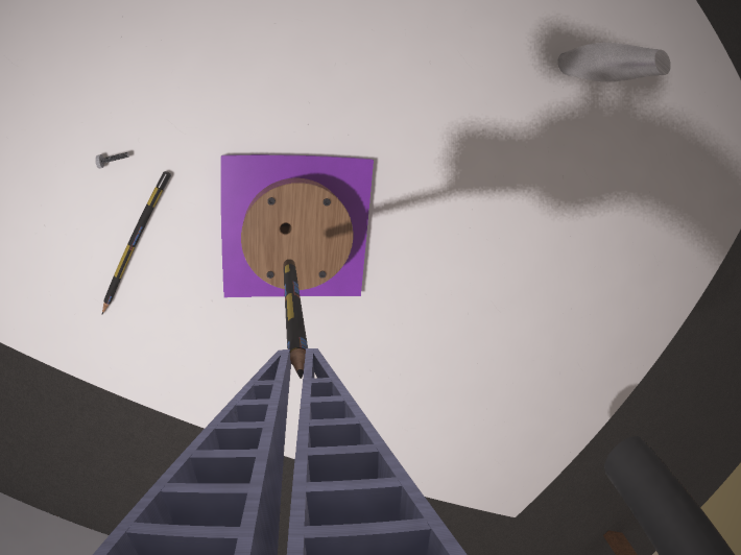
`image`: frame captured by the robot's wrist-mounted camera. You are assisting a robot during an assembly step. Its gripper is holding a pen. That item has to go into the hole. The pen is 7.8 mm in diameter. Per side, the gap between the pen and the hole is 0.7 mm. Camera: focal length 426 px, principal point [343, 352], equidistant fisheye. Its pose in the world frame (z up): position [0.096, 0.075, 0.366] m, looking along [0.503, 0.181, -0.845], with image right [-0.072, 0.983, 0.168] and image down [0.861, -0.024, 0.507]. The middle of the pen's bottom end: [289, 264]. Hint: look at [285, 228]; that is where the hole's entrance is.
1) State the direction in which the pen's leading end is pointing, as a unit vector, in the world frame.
[0.08, 0.03, -1.00]
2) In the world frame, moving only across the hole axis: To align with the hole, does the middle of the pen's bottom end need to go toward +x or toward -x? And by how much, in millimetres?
-x, 9.6 mm
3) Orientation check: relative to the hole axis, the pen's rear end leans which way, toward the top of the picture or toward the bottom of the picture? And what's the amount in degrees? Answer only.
Up, 5 degrees
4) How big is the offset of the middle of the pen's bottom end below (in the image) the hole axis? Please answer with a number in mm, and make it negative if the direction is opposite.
9.5
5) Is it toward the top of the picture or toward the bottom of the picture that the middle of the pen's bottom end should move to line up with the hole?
Up
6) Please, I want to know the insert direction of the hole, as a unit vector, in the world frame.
[0.00, 0.00, -1.00]
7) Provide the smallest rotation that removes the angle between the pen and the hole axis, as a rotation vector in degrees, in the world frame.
[-2, 5, 0]
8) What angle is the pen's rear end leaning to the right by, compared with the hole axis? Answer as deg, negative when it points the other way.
-1
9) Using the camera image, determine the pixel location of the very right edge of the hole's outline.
[291, 228]
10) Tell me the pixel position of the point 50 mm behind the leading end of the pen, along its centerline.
[291, 287]
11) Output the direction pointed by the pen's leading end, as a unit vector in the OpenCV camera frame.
[-0.14, -0.44, 0.89]
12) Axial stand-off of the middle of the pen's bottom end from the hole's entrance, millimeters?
Unclear from nearly end-on: about 55 to 90 mm. A look from the side would settle it.
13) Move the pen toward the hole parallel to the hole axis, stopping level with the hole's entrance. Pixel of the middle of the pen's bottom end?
[285, 240]
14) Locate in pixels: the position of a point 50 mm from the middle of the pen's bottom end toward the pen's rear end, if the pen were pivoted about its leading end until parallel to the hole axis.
[294, 293]
